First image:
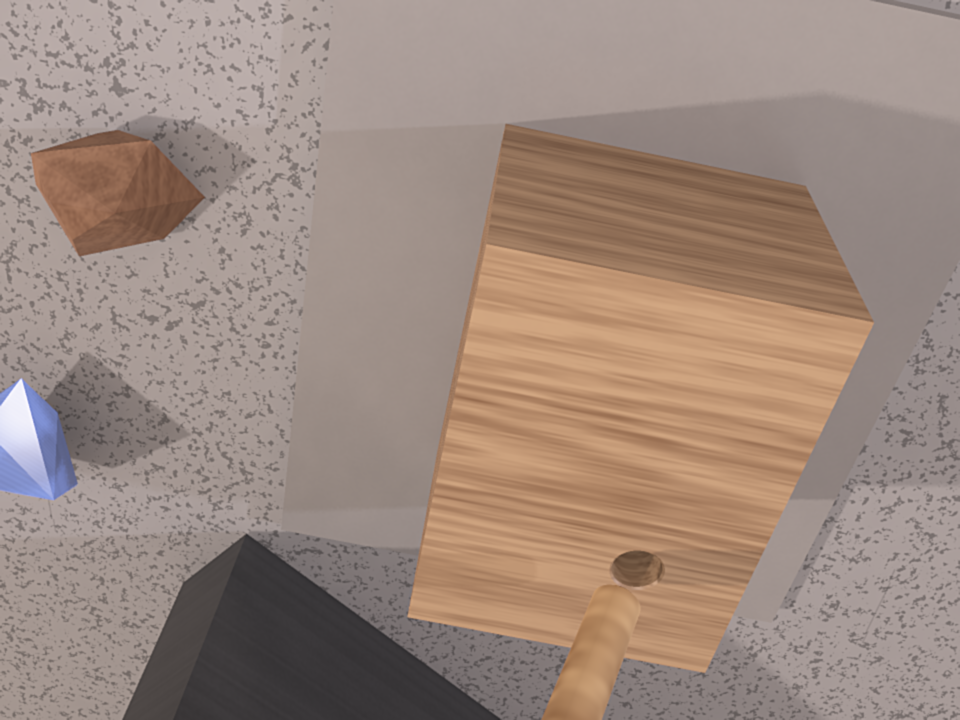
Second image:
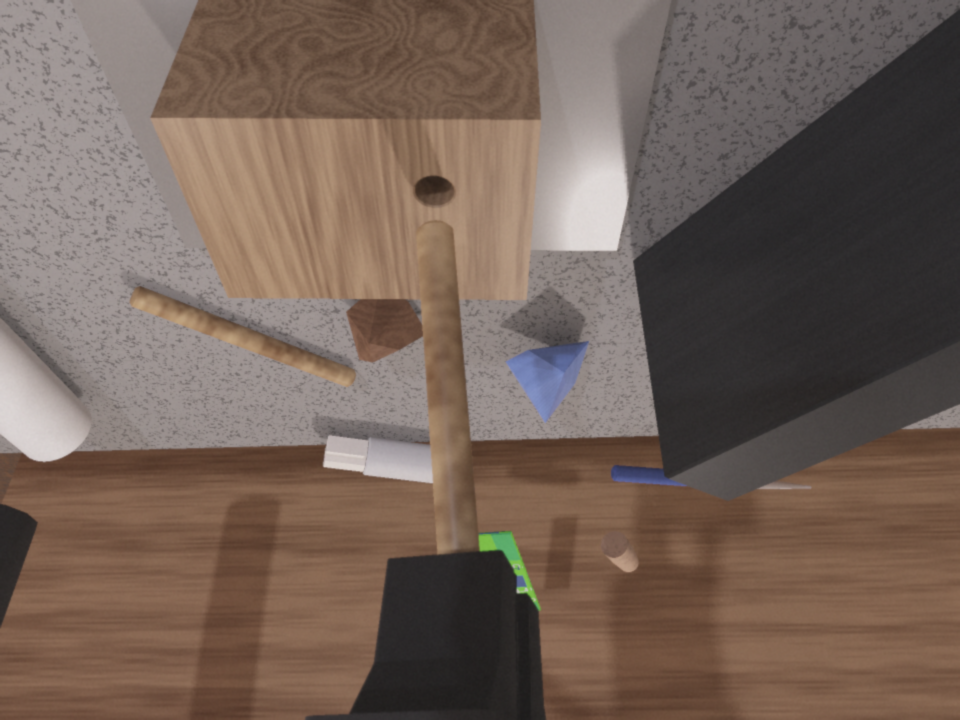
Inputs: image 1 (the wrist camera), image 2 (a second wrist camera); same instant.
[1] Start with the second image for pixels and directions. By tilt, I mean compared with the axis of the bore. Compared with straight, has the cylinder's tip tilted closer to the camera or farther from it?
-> Closer to the camera.

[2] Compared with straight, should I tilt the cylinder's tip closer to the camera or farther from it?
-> Farther from the camera.

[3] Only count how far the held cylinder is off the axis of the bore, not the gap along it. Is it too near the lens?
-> No

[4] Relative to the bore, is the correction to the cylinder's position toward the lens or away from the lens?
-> Toward the lens

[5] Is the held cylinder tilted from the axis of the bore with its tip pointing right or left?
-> left

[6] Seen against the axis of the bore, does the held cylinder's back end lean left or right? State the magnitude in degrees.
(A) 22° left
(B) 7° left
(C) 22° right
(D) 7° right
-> D
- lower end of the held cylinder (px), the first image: (618, 597)
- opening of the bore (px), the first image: (636, 570)
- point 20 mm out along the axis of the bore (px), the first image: (646, 695)
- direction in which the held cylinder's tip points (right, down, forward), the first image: [0.38, -0.54, 0.75]
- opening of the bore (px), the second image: (434, 192)
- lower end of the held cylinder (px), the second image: (434, 226)
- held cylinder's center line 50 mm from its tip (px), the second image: (457, 529)
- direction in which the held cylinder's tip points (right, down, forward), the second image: [-0.09, -0.95, 0.30]
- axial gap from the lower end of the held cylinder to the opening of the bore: 0.5 cm
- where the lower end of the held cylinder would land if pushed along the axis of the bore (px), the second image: (435, 203)
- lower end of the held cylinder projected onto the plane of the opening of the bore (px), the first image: (616, 567)
